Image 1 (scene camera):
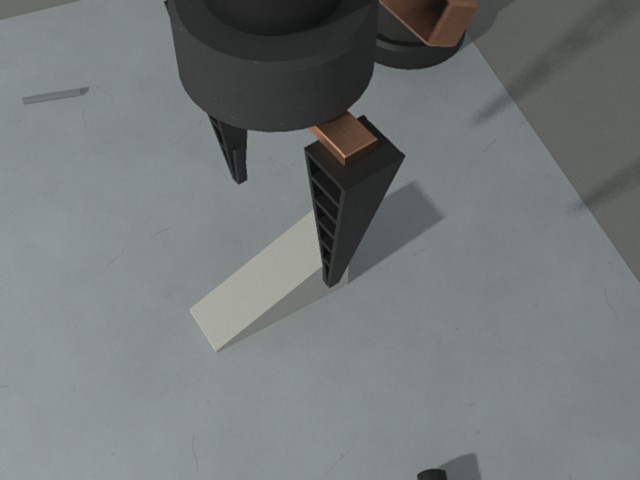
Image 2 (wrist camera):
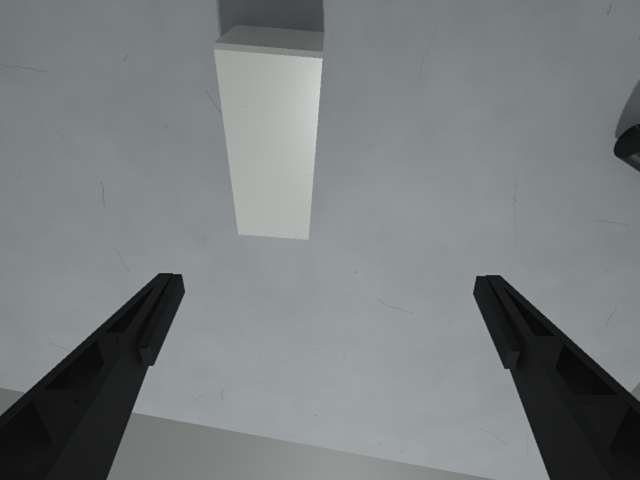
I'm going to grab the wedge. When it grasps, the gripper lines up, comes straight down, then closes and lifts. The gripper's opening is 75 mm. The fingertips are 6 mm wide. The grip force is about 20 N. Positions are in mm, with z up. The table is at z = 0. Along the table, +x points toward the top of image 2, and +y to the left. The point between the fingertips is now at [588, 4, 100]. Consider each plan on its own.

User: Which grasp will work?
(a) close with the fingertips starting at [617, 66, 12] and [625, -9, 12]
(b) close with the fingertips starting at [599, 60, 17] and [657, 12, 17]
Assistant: (a)

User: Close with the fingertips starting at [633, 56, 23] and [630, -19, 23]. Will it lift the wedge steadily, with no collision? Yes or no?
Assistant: Yes

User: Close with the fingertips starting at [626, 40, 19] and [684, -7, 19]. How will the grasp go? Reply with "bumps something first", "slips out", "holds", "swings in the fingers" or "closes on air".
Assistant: bumps something first

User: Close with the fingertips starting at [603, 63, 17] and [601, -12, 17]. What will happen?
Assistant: It's held firmly, and lifts cleanly.

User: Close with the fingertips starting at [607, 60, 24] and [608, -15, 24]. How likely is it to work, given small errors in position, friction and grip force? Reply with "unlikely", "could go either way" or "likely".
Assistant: likely

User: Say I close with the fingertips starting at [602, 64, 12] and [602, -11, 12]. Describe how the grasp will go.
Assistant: It's held firmly, and lifts cleanly.

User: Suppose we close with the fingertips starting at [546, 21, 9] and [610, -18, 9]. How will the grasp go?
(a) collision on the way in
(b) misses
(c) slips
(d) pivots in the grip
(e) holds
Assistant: c

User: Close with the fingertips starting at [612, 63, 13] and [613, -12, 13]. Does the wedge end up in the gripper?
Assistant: Yes
